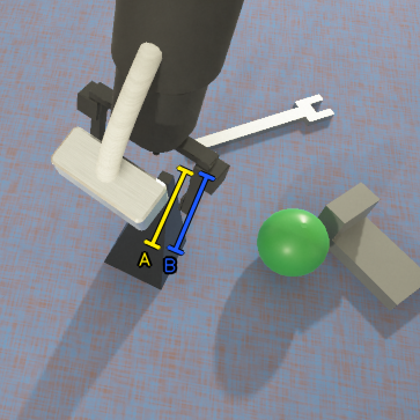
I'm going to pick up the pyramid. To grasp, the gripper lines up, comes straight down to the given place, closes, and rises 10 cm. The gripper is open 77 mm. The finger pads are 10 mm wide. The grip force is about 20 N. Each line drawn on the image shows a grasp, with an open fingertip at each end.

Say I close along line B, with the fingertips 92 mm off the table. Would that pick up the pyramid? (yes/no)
no
